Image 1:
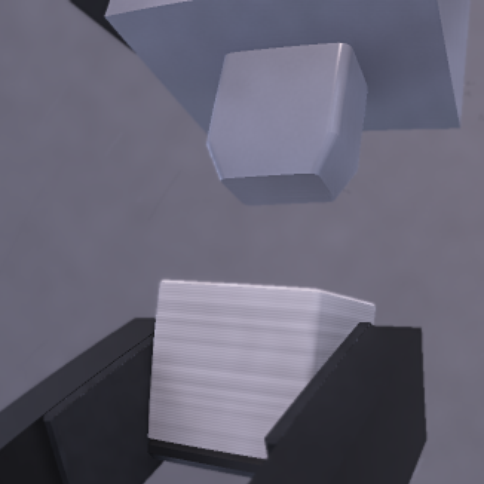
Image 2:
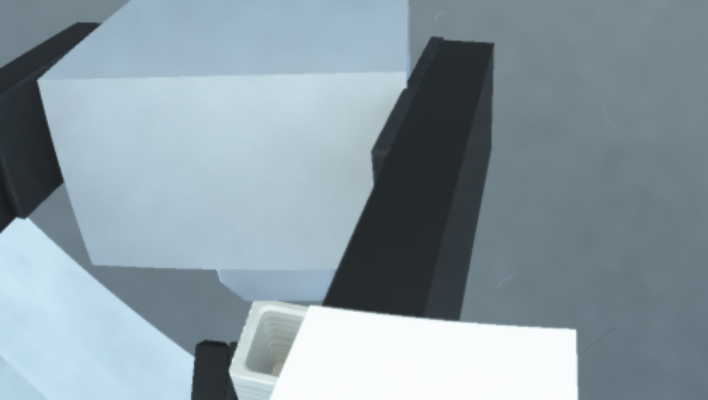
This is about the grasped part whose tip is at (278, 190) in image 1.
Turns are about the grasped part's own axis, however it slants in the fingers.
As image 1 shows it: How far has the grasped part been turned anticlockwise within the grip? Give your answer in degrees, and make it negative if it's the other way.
-12
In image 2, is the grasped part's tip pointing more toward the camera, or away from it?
Away
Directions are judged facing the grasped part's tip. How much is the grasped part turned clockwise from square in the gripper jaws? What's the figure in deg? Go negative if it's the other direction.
12
